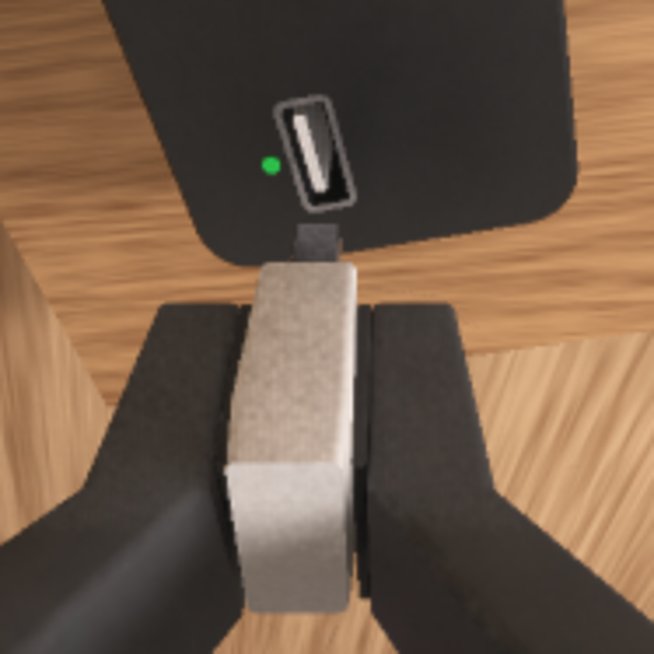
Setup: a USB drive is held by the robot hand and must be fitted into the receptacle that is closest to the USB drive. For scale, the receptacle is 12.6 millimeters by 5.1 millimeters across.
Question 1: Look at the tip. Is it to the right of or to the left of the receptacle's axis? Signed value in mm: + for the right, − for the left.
3
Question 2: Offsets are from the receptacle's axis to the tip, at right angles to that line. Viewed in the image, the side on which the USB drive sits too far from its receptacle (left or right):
Right
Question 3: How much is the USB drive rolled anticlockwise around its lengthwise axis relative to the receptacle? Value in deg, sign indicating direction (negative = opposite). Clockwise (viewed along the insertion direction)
-12
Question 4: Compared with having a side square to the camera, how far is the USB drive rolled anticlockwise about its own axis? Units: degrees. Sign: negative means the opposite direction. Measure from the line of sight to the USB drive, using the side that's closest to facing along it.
8
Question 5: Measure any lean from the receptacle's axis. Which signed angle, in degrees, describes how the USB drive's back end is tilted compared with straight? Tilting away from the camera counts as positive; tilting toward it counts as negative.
-3°
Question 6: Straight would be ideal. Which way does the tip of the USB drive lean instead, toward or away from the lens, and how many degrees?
Away from the lens, 3°
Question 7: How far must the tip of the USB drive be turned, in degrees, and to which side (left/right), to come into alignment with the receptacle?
2 degrees, right
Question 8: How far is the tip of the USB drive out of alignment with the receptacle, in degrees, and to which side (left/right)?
2 degrees, left
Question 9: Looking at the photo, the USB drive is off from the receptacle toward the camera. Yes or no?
No
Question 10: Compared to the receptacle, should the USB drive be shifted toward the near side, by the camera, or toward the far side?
Toward the near side, 7 mm.
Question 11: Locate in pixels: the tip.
(320, 272)
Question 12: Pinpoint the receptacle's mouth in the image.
(316, 156)
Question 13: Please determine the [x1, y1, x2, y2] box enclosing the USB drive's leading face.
[295, 223, 343, 318]
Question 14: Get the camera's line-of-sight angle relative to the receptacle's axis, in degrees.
27 degrees
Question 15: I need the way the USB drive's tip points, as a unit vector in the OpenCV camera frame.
[-0.01, -0.58, 0.82]
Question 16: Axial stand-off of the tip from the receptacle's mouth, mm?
13 mm
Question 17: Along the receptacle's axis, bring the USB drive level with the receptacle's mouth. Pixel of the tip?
(330, 211)
